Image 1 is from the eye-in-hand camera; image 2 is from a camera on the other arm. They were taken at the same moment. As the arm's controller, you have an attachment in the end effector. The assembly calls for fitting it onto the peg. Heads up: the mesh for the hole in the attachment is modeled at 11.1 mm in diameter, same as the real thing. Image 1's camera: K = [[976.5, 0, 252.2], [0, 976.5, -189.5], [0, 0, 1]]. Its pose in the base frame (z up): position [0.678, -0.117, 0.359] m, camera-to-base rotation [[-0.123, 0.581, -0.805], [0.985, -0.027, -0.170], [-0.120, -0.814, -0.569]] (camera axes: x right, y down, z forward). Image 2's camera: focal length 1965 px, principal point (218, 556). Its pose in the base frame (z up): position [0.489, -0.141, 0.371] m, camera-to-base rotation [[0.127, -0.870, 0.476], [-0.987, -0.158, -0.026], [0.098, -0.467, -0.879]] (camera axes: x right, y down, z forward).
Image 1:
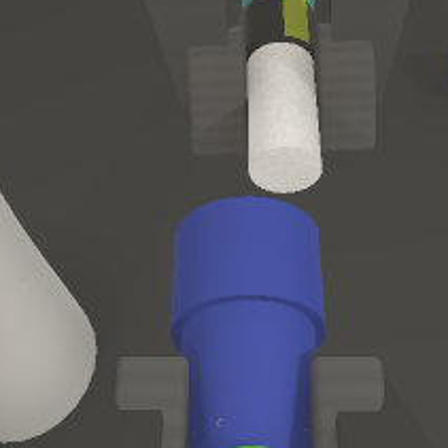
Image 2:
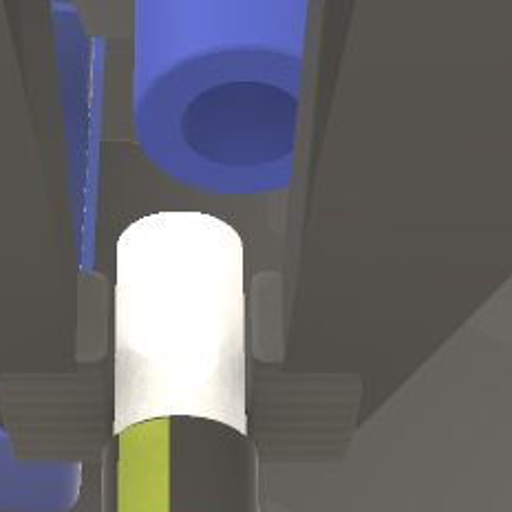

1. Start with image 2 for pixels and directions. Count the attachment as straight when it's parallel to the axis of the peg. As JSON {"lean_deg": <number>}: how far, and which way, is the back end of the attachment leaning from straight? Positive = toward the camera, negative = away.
{"lean_deg": -2}
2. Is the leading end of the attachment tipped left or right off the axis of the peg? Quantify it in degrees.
0°
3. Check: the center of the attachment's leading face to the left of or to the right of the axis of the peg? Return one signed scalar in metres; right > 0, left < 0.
+0.006
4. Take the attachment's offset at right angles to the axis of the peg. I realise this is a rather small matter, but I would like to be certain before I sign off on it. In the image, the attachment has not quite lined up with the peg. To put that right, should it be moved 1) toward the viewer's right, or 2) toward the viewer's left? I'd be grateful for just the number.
2
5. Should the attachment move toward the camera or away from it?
away
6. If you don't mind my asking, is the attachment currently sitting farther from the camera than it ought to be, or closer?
closer
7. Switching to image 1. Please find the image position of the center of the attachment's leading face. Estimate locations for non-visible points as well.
(246, 235)
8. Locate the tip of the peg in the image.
(285, 170)
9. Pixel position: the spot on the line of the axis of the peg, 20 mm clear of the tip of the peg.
(291, 302)
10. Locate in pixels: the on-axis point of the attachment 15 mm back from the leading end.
(248, 349)
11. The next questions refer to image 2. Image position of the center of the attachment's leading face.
(243, 125)
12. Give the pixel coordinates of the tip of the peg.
(179, 249)
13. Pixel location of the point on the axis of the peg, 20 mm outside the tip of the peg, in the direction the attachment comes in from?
(179, 68)
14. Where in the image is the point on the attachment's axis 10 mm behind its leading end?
(241, 40)
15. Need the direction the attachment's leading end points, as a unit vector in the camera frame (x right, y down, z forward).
[0.01, 0.87, -0.49]
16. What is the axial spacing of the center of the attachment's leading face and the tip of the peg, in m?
0.012
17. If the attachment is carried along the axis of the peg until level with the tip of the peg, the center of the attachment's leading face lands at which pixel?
(246, 234)
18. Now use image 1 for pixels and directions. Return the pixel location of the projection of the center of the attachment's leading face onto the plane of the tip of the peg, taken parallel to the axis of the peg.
(246, 162)
